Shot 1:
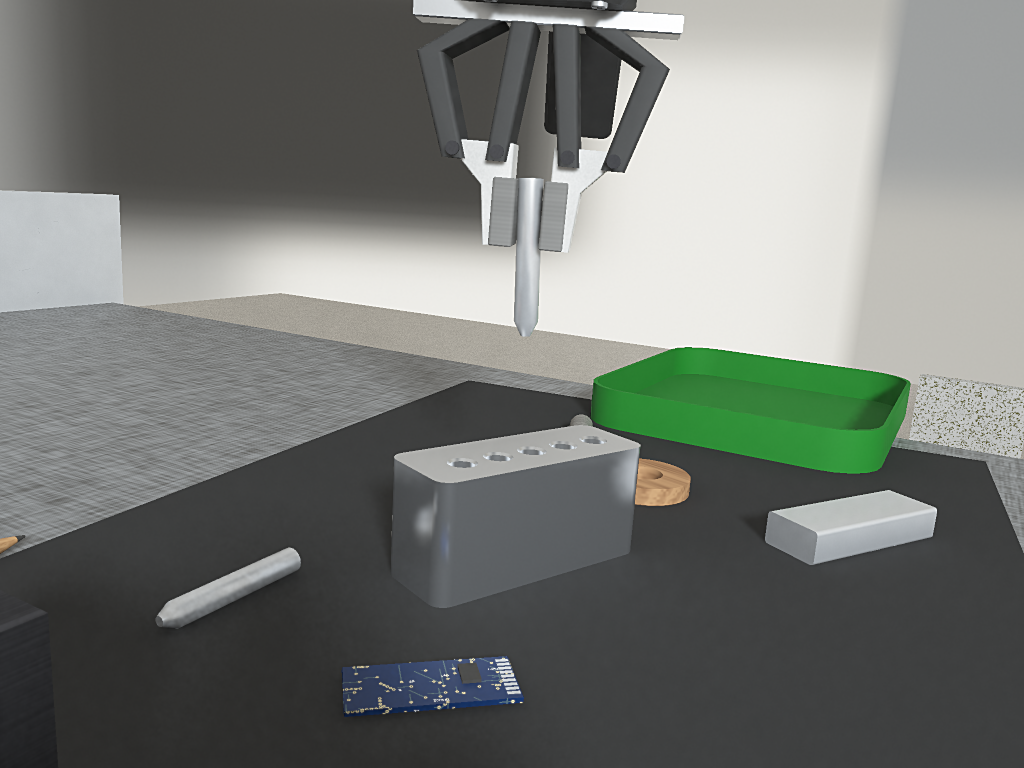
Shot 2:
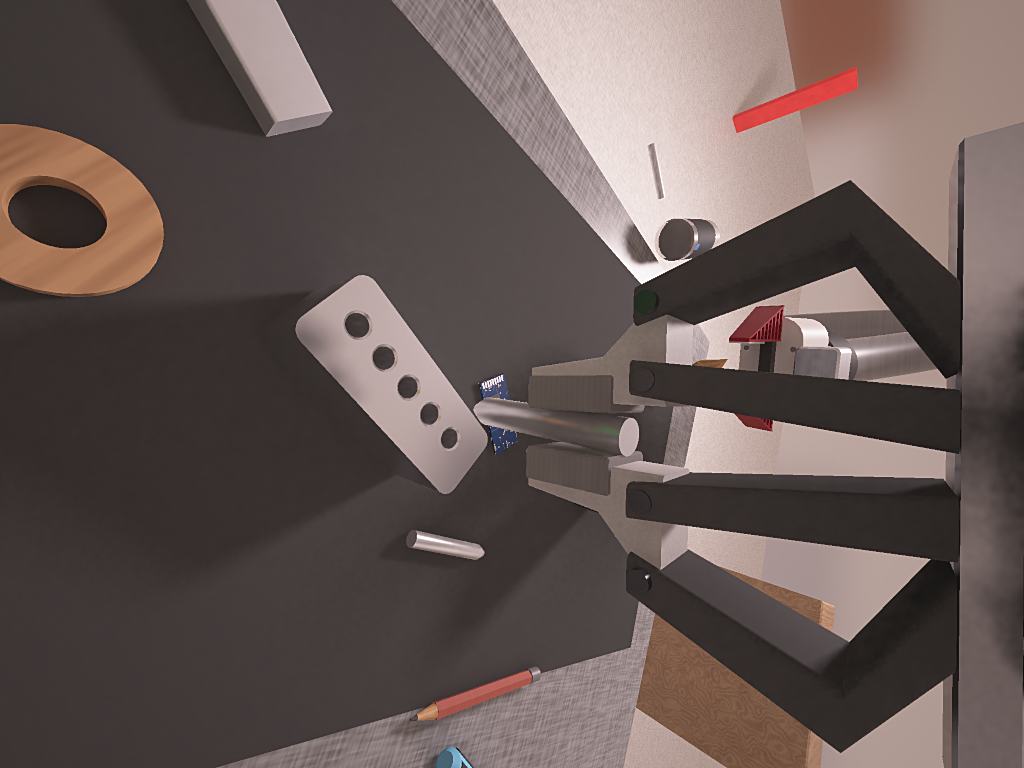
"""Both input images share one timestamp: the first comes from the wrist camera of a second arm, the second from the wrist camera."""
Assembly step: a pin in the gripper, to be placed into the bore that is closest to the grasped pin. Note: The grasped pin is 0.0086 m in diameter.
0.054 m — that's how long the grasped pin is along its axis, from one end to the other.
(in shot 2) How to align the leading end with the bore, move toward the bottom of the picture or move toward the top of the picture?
up

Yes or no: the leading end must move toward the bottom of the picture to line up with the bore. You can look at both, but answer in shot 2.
no

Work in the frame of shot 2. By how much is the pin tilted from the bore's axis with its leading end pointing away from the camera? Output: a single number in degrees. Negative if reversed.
1

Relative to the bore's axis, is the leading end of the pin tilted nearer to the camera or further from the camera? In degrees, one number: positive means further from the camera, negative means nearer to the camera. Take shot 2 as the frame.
1

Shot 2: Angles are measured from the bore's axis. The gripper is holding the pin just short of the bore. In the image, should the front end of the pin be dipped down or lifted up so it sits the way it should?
down

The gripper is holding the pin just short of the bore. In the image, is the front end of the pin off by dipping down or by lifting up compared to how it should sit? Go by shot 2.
up

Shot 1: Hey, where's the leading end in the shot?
[525, 335]

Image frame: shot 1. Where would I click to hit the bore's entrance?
[531, 450]

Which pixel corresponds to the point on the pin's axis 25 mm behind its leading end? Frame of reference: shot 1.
[527, 264]

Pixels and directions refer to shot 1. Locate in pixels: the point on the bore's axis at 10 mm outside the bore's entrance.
[533, 424]

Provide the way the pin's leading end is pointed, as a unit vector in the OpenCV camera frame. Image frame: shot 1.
[-0.03, 0.98, 0.19]

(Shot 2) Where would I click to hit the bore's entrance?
[409, 387]

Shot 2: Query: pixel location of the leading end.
[477, 409]

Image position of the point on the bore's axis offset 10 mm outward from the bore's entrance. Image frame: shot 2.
[423, 388]

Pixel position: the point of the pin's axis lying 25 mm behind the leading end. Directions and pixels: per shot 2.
[534, 419]

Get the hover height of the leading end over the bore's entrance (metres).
0.0420 m

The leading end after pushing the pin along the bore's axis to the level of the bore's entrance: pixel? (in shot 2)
[409, 400]

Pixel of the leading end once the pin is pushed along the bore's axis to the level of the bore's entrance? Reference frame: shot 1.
[517, 449]
